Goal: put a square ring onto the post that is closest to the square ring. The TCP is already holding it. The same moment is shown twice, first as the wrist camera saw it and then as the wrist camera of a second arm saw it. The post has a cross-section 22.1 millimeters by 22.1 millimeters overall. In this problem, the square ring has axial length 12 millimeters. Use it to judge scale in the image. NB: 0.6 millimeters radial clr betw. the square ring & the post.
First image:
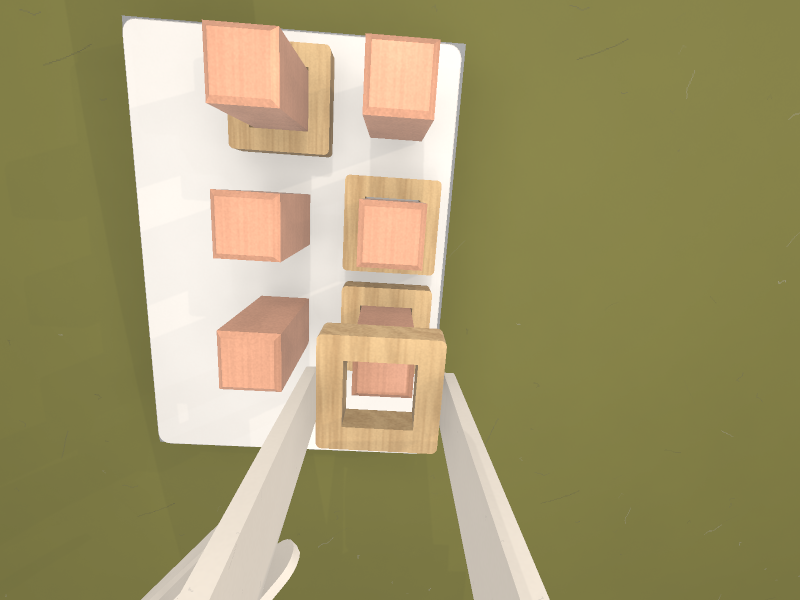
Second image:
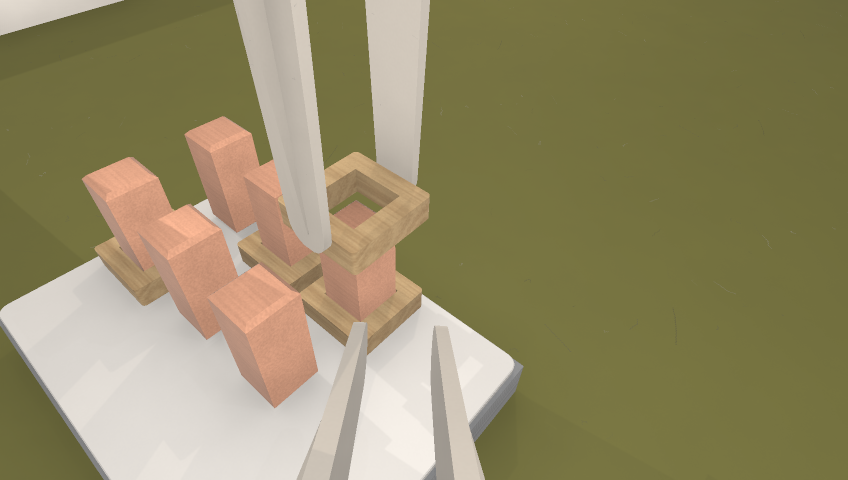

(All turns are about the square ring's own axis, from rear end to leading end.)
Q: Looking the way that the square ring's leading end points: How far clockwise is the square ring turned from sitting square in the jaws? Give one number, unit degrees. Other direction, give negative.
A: 0.0
